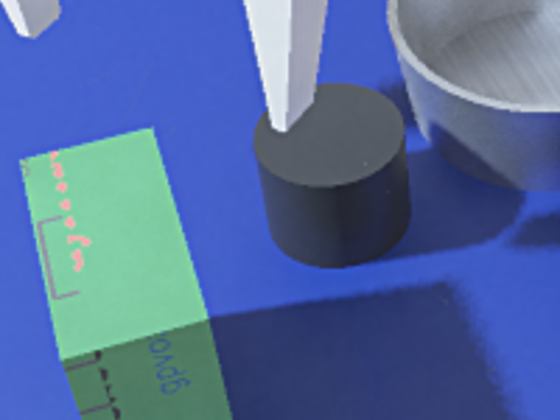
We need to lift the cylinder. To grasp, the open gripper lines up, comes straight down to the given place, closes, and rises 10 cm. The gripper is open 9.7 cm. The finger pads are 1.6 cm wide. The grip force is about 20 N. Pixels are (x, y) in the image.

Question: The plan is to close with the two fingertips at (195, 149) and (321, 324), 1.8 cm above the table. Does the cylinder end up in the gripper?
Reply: No.
